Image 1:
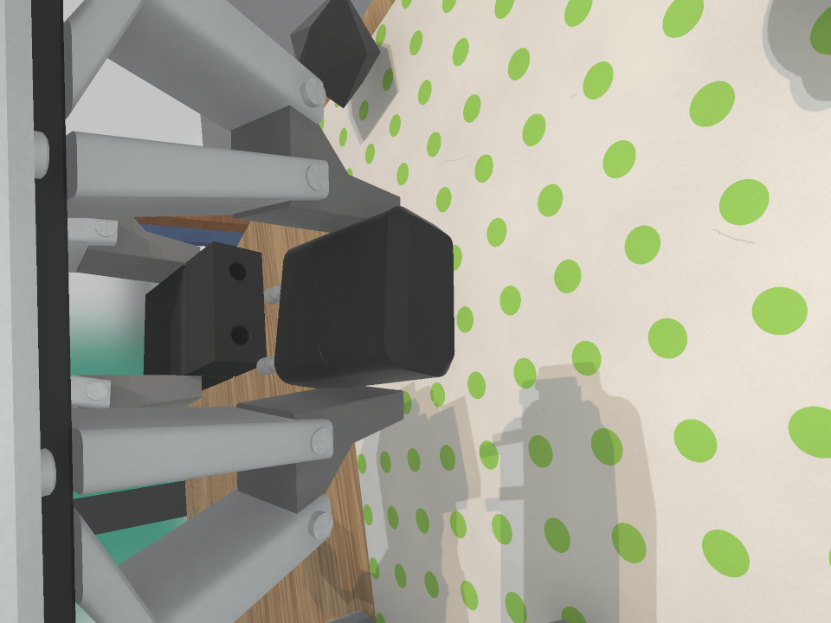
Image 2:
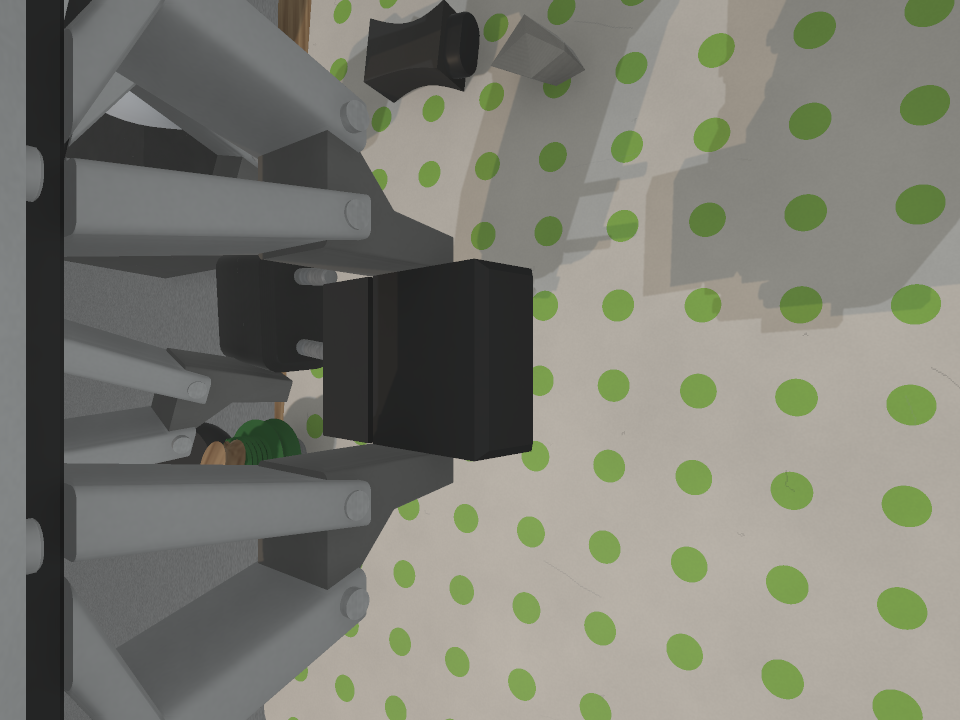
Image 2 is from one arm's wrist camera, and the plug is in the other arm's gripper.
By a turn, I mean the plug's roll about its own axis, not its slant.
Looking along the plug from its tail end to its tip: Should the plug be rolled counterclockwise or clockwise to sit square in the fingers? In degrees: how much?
14.3° counterclockwise
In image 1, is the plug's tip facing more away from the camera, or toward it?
away
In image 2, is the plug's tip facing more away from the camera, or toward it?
toward
